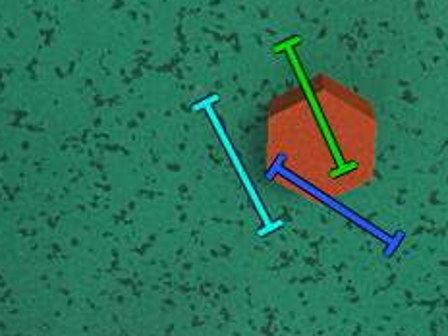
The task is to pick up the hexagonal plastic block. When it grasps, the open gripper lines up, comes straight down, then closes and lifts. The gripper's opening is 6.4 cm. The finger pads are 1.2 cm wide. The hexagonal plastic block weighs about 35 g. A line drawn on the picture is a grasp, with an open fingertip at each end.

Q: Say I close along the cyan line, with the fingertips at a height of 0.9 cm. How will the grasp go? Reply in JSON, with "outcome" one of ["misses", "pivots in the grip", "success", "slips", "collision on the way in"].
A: {"outcome": "misses"}
